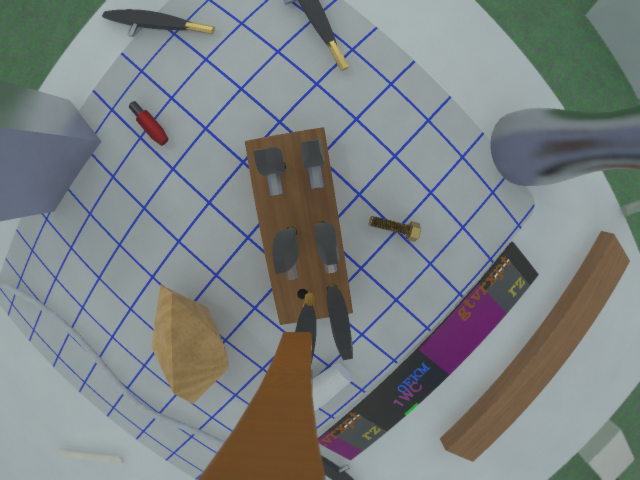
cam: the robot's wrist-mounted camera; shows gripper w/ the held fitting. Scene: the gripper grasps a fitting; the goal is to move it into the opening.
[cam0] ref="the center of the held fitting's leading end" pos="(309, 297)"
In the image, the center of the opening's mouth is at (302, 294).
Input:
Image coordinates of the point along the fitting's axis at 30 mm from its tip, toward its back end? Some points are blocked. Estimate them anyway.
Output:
(305, 322)
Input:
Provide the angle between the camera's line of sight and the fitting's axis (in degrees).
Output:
20°
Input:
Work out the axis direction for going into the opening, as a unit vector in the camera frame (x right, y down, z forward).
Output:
[-0.06, -0.18, 0.98]
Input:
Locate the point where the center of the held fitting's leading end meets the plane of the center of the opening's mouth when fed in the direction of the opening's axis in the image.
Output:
(309, 292)
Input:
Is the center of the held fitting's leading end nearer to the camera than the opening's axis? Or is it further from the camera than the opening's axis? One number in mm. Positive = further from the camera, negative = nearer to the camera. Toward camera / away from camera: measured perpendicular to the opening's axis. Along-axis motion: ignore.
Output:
-0.7
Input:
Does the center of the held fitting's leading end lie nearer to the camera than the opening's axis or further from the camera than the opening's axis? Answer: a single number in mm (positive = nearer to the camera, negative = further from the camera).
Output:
0.7
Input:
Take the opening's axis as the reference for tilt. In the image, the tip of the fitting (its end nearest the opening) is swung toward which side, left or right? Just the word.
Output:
right
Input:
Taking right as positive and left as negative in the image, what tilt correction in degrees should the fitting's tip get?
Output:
-3°
